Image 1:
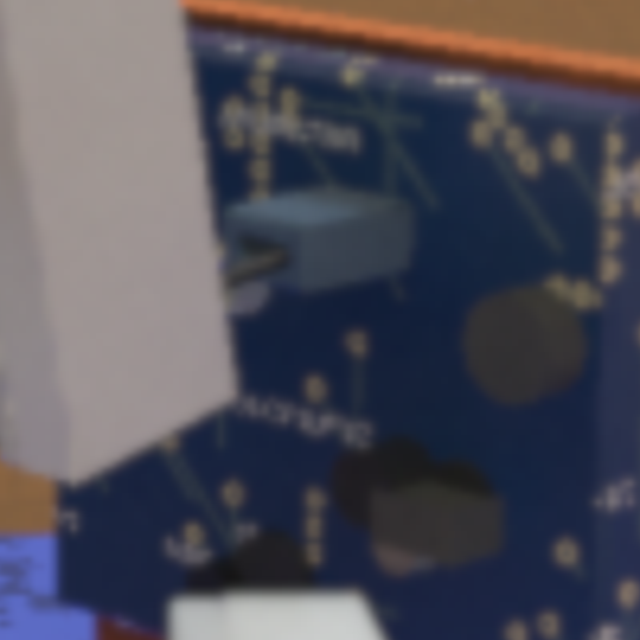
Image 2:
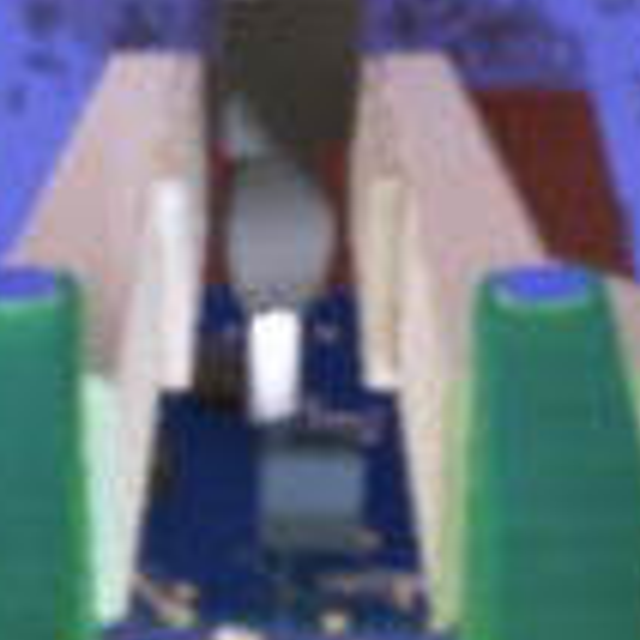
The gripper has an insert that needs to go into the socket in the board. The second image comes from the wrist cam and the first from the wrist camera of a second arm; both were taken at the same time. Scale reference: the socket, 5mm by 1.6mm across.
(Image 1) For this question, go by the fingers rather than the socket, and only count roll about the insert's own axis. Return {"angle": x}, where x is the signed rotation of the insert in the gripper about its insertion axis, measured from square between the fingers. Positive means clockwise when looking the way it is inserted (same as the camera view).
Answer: {"angle": -16}
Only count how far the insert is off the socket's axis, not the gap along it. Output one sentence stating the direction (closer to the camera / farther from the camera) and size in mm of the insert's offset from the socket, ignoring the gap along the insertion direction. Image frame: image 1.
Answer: The insert is 3.4 mm closer to the camera.
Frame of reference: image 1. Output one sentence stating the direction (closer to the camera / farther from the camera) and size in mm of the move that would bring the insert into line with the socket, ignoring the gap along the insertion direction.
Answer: Move it 3.4 mm farther from the camera.
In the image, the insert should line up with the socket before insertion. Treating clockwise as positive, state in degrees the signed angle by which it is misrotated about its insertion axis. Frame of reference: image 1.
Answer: -18°
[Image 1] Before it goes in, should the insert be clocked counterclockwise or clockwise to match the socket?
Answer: clockwise
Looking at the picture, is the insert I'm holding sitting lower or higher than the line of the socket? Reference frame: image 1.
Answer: lower
